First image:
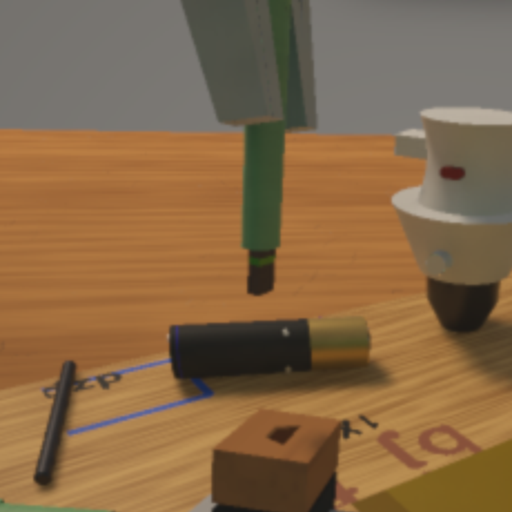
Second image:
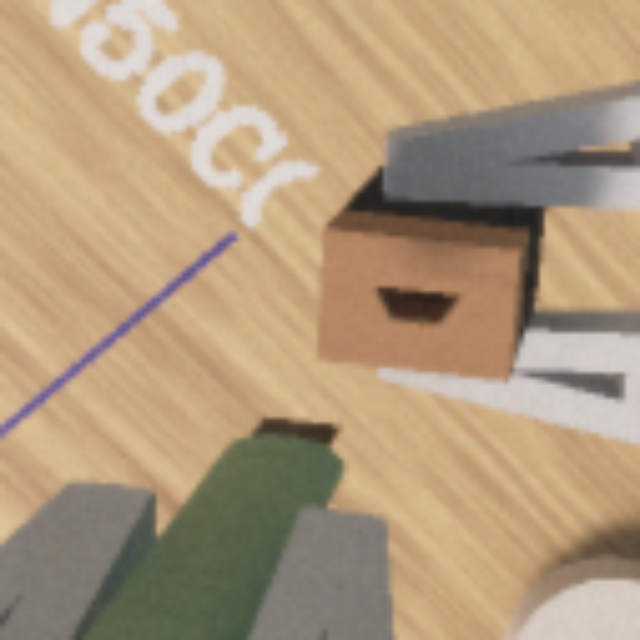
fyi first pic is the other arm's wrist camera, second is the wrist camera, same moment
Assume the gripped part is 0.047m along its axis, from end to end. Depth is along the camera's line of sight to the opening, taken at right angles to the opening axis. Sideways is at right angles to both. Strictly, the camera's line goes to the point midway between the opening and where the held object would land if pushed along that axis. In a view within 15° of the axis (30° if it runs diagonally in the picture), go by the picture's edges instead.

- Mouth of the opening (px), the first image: (282, 433)
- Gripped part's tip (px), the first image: (259, 292)
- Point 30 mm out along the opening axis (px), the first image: (295, 157)
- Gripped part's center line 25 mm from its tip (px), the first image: (268, 54)
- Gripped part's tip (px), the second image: (303, 432)
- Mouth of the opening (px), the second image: (417, 306)
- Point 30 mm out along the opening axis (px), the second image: (331, 456)
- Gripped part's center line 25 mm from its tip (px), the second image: (192, 604)
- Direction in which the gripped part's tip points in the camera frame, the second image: [0.06, -0.27, 0.96]
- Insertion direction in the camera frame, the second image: [0.06, -0.27, 0.96]
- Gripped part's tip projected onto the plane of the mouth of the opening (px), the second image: (348, 361)
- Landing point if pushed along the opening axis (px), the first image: (254, 414)

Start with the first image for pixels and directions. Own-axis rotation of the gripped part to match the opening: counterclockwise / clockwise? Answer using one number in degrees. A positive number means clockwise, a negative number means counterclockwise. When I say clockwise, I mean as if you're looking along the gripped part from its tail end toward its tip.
0

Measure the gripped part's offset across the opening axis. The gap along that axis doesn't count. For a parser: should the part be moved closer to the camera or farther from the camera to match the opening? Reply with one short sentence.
It should be moved closer to the camera.

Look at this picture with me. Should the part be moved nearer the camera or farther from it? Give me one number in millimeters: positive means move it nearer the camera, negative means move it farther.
+6.2 mm

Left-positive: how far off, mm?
3.2 mm

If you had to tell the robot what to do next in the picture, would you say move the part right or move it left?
I'd say move it right.

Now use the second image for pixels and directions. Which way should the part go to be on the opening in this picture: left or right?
right

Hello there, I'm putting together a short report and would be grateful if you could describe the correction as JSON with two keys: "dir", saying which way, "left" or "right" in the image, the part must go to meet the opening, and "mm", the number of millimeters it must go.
{"dir": "right", "mm": 2.2}
